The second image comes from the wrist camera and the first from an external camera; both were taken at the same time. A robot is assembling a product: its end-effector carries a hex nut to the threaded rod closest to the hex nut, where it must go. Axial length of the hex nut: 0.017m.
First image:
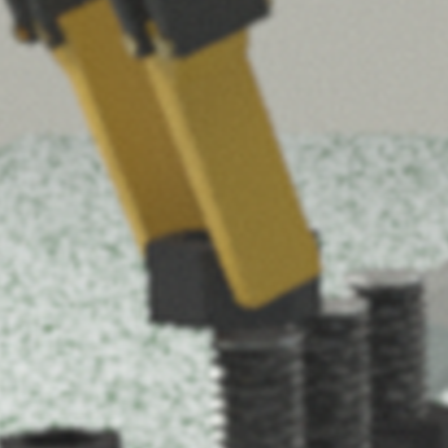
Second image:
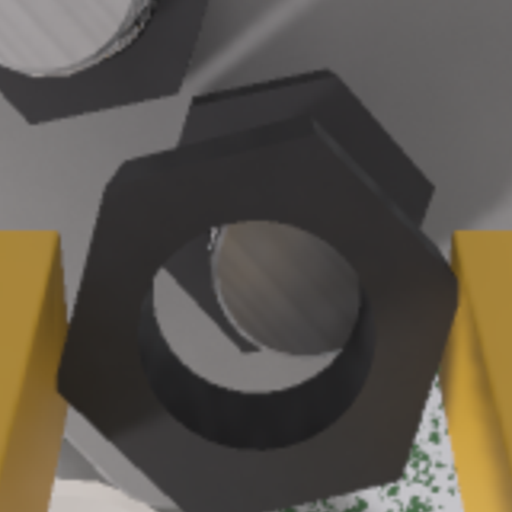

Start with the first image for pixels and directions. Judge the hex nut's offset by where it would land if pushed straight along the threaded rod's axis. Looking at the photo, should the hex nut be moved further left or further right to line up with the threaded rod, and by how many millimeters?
Further right, 4 mm

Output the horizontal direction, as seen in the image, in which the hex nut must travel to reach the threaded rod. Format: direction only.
right

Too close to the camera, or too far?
Too far.

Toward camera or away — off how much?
4 mm away from the camera.

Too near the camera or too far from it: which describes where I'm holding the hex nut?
Too far from it.
